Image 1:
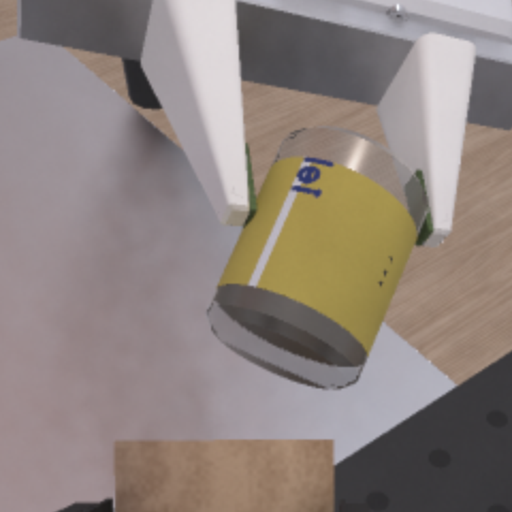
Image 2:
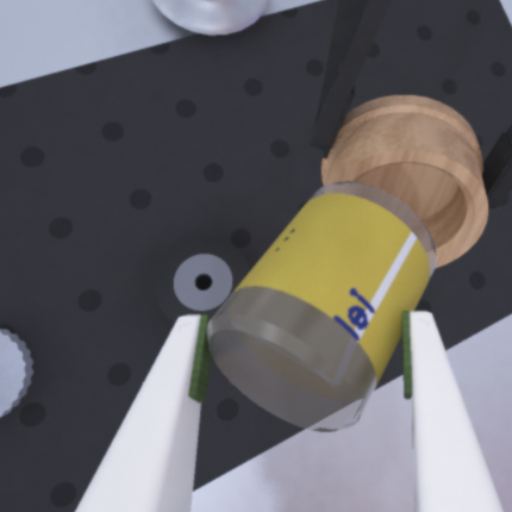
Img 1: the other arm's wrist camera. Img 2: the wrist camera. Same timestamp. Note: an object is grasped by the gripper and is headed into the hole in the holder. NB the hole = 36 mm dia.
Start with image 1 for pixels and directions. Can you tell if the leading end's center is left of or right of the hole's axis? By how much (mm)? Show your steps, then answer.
Leading end at [278, 356], hole at [225, 440]
Gap along the axis ≈ 17.4 mm
Pushed straight in, it lands at [280, 439]
Its miss has a component of 54.3 px right
Scale that way ≈ 4.66 px/mm
Offset = 54.3 / 4.66 = 11.7 mm
Final answer: Right, 11.7 mm

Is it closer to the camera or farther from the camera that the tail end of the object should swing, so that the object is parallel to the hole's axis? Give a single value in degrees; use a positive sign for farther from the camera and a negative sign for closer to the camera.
-10

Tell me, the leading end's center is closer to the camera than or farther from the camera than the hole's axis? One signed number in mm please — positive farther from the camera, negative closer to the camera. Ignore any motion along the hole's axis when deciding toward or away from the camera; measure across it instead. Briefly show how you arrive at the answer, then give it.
Image 1: leading end at [278, 356], hole at [225, 440]
Image 2: leading end at [373, 232], hole at [404, 217]
Let g be the gap along the axis, d the offset away from image 1's camera, and s the offset to the right in image 1
s ≈ 11.7 mm
In image 1 it looks 17.4 mm out along the axis: 1.0 g = 17.4
In image 2 it looks 3.2 mm out along the axis: 0.68 g + 0.68 d - 0.26 s = 3.2
Solving: g = 17.4 mm, d = -8.2 mm
Final answer: -8.2

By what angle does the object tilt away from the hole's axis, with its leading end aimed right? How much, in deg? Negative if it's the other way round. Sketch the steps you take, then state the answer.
Leading end at [278, 356]
30 mm back along its center line: [332, 232]
If it were straight, that would be at [276, 210]
The difference has a component of 56.8 px right
At about 4.72 px/mm, that's 56.8 / 4.72 = 12.0 mm
Its tail end leans asin(12.0 / 30) = 24° that way, so its leading end points left
Final answer: -24
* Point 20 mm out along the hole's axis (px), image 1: [224, 348]
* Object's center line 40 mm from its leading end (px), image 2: [286, 365]
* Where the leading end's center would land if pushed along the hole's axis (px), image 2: [373, 188]
